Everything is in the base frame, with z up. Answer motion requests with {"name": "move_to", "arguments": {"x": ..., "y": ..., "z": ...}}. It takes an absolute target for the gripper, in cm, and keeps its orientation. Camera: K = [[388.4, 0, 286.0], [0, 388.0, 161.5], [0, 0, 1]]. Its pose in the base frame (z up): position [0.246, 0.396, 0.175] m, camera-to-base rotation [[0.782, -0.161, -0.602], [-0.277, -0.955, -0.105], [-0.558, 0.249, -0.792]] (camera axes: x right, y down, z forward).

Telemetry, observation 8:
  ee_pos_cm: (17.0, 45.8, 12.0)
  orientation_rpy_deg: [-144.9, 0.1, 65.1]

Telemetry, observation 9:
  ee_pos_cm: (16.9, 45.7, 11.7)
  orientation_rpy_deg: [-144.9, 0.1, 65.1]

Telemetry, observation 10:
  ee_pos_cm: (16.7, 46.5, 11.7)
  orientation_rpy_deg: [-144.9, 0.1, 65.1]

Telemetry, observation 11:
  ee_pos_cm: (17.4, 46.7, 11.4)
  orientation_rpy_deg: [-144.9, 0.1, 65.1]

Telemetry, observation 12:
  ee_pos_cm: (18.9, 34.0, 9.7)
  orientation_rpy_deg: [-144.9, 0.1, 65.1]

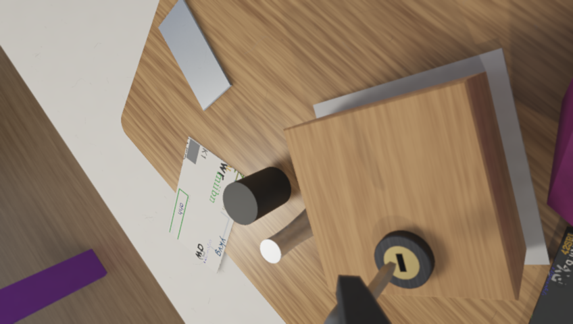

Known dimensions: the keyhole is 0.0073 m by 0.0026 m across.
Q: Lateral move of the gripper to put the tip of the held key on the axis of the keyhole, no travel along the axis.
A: {"name": "move_to", "arguments": {"x": 18.6, "y": 33.5, "z": 9.7}}
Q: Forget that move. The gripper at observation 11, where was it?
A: (17.4, 46.7, 11.4)
